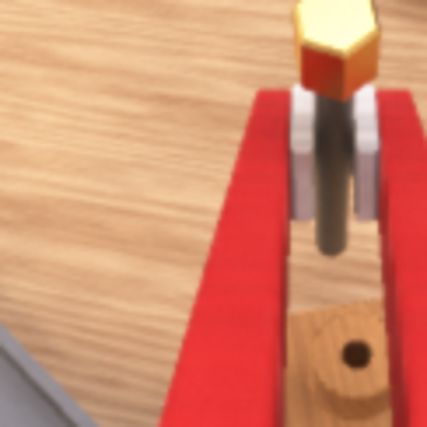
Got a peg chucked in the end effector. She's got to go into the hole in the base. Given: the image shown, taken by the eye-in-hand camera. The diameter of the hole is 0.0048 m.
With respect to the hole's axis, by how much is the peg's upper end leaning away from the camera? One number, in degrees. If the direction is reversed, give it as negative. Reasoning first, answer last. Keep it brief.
If it were straight, the peg would be seen about 28° from end-on
It's seen about 21° from end-on
Its upper end leans 28 - 21 = 7° closer to the camera, so its tip points farther from the camera
So: -7
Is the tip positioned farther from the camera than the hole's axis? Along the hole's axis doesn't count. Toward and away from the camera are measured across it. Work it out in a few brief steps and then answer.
Tip at (331, 243), hole at (356, 354)
Gap along the axis ≈ 32.9 mm
Pushed straight in, it lands at (329, 344)
Its miss has a component of 8.9 px farther from the camera
Scale that way ≈ 5.91 px/mm
Offset = 8.9 / 5.91 = 1.5 mm
So: Yes
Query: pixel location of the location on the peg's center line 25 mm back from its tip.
(333, 163)
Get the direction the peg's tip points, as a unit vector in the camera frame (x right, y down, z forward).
[-0.02, 0.50, 0.86]
